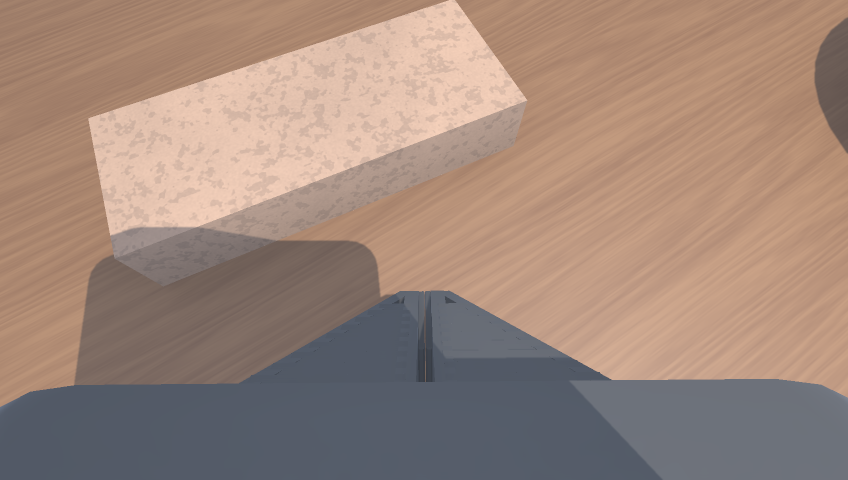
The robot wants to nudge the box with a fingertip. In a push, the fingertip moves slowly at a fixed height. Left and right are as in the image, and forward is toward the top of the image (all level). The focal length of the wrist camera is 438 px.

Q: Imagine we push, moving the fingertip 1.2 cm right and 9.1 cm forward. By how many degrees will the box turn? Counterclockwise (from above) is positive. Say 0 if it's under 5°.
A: 32

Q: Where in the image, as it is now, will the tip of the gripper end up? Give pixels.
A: [459, 45]

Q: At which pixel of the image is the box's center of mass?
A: [318, 133]
